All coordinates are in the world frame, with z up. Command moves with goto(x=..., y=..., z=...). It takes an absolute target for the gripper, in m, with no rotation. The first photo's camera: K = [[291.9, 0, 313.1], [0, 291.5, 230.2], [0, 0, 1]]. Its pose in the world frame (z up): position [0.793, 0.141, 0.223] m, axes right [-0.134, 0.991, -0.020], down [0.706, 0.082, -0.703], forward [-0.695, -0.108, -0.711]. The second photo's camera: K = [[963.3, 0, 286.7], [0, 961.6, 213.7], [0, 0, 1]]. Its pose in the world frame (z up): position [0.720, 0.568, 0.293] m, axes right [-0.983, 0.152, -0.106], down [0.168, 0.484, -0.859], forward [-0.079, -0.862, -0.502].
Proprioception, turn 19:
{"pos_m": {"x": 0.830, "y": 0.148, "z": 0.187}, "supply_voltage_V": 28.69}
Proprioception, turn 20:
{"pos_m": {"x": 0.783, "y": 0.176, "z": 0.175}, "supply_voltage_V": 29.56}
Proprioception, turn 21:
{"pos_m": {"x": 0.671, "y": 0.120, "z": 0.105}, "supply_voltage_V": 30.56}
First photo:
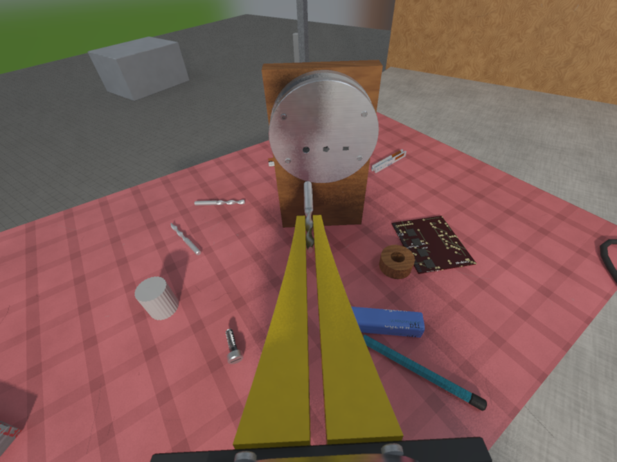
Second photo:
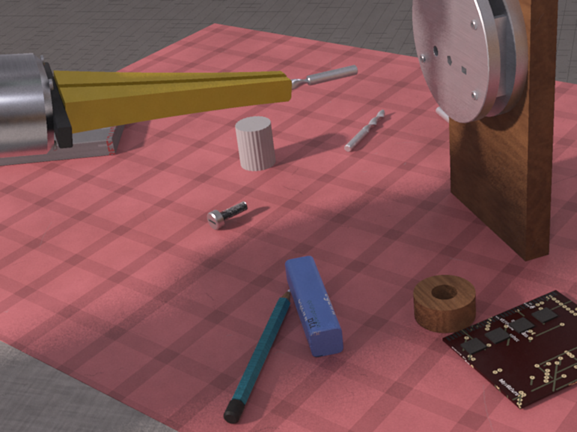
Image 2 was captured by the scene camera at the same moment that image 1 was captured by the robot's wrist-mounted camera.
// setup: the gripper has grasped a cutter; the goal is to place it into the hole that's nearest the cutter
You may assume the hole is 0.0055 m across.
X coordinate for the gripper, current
0.671 m

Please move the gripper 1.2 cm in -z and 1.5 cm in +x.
goto(x=0.686, y=0.120, z=0.093)

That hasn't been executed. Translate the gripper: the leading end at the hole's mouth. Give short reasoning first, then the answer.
Now at {"x": 0.671, "y": 0.120, "z": 0.105}
Move by {"x": -0.044, "y": -0.008, "z": 0.000}
x: 0.671 - 0.044 = 0.627
y: 0.120 - 0.008 = 0.112
z: 0.105 + 0.000 = 0.105
=> goto(x=0.627, y=0.112, z=0.105)

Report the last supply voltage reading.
30.56 V
